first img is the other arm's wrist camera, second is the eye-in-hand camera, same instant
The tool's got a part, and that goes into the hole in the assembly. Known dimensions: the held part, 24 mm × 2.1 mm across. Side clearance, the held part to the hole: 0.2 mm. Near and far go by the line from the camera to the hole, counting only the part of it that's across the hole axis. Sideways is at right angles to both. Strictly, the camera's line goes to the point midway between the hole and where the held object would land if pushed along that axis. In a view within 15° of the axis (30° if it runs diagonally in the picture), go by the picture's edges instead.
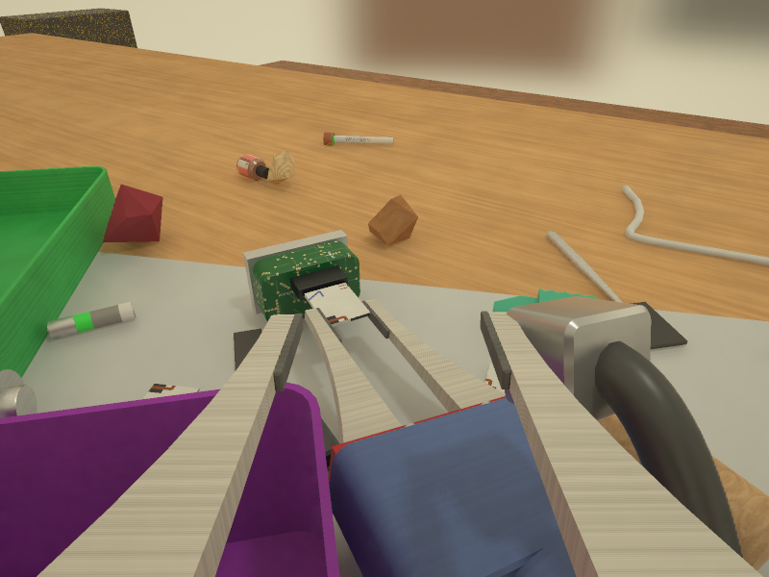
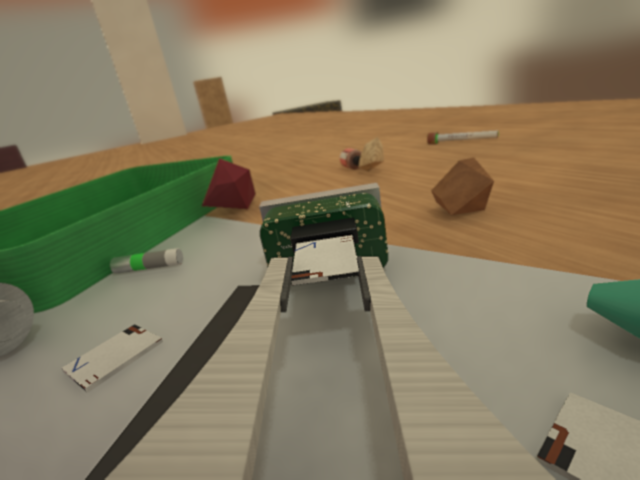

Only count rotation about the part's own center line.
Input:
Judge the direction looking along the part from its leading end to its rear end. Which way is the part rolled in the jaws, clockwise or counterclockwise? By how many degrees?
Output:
9° clockwise
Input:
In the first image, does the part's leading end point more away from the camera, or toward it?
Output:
Away
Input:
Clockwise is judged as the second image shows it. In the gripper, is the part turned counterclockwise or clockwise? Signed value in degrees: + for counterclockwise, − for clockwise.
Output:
+9
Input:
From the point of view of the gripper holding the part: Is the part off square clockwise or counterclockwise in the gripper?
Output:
Counterclockwise
